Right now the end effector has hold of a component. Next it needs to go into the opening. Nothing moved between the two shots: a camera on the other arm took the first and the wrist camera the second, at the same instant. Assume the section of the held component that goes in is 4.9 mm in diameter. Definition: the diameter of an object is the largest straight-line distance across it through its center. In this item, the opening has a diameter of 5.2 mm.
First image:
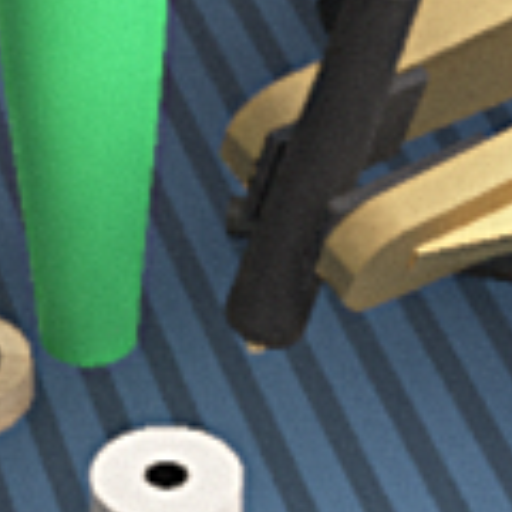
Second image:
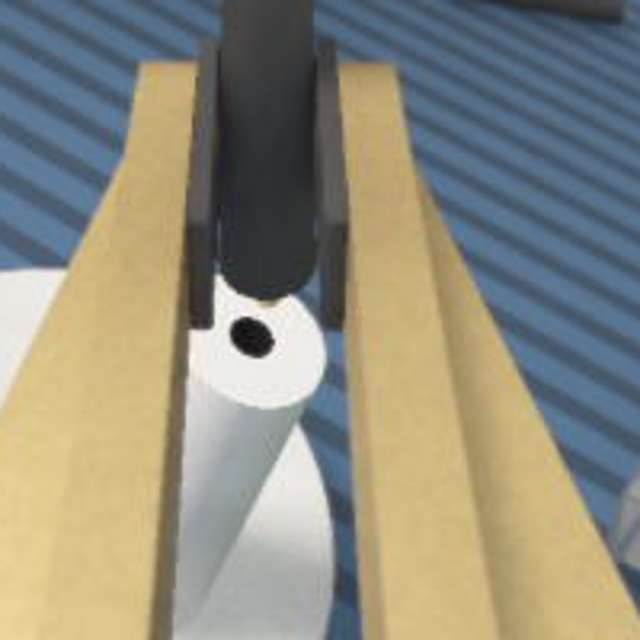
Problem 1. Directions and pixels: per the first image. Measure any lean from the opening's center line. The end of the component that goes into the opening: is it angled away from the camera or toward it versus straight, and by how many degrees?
Away from the camera, 14°
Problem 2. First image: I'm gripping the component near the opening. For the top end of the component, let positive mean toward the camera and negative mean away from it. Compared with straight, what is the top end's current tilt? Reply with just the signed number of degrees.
14
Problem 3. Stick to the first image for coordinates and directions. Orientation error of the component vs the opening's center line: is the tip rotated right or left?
left
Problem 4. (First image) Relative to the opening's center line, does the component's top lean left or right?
right
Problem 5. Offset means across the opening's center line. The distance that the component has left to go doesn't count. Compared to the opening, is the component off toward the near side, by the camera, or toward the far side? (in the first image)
Toward the far side, 3 mm.
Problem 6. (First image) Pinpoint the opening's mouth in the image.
(166, 475)
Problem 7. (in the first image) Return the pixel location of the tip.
(254, 344)
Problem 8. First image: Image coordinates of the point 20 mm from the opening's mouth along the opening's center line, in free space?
(166, 329)
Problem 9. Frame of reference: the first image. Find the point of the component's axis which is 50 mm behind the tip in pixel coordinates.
(379, 11)
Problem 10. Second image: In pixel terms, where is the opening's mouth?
(251, 337)
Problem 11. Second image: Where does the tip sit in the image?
(267, 300)
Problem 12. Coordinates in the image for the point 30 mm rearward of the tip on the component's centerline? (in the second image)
(267, 48)
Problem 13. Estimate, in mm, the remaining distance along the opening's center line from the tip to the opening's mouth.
16 mm
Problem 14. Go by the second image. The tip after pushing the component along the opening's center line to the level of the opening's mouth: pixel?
(217, 406)
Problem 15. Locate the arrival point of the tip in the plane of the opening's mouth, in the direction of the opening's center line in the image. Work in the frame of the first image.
(251, 458)
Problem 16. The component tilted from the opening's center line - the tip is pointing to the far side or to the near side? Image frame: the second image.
far side
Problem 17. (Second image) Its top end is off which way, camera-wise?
Toward the camera.
